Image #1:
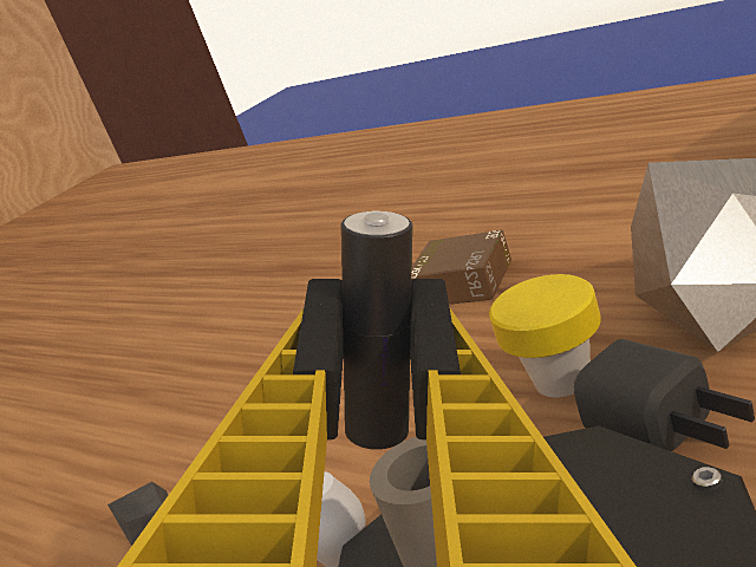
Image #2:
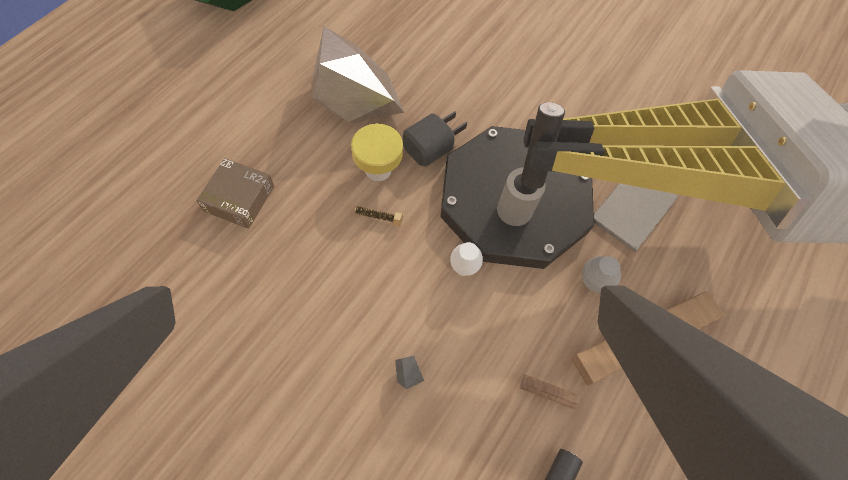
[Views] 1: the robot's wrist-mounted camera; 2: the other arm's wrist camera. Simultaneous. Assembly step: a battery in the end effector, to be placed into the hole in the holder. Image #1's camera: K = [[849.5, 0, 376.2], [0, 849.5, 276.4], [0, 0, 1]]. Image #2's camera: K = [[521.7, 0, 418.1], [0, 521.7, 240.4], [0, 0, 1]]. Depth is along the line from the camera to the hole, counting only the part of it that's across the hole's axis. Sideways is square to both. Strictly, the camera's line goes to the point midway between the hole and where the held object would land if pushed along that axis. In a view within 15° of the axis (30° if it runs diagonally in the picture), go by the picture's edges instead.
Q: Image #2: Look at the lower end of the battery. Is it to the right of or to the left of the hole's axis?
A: Right

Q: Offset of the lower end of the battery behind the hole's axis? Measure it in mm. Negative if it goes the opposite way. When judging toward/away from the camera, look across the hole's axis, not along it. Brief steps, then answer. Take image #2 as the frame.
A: Image #2: tip at (532, 181), hole at (526, 183)
Image #1: tip at (376, 431), hole at (419, 467)
Let g be the gap along the axis, d the offset away from image #2's camera, and s the offset to the right in image #2
s ≈ 3.0 mm
In image #2 it looks 2.6 mm out along the axis: 0.56 g + 0.83 d - 0.01 s = 2.6
In image #1 it looks 10.7 mm out along the axis: 0.81 g - 0.34 d - 0.47 s = 10.7
Solving: g = 12.7 mm, d = -5.4 mm
Final answer: -5.4

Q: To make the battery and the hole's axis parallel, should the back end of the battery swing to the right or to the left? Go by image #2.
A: Right

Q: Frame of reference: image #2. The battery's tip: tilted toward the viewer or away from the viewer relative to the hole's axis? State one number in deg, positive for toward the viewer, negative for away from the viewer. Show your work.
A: If it were straight, the battery would be seen about 35° from end-on
It's seen about 52° from end-on
Its back end leans 52 - 35 = 17° away from the viewer, so its tip points toward the viewer
Final answer: 17
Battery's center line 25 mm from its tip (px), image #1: (376, 333)
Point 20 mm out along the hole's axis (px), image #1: (392, 396)
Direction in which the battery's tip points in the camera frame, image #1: [0.00, 0.91, 0.42]
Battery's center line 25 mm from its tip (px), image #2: (541, 147)
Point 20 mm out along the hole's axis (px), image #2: (533, 166)
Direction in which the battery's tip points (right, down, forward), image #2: [-0.05, 0.69, 0.72]
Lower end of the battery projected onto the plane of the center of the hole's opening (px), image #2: (527, 192)
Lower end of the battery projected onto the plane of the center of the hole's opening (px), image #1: (394, 475)

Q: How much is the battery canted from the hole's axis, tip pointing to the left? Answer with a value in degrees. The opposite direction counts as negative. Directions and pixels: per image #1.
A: 18

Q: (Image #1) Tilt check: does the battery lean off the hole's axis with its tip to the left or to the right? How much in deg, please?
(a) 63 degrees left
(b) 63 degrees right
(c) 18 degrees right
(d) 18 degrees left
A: d
